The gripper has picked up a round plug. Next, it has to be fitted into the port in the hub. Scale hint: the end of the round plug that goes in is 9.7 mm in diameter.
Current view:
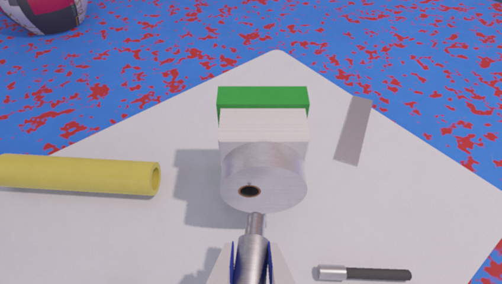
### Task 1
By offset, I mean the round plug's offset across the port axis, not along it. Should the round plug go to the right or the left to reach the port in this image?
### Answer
The left

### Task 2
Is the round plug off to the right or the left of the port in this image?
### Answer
The right

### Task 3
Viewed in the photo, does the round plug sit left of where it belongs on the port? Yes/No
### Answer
No

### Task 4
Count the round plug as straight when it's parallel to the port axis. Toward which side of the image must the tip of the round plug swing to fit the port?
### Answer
Left
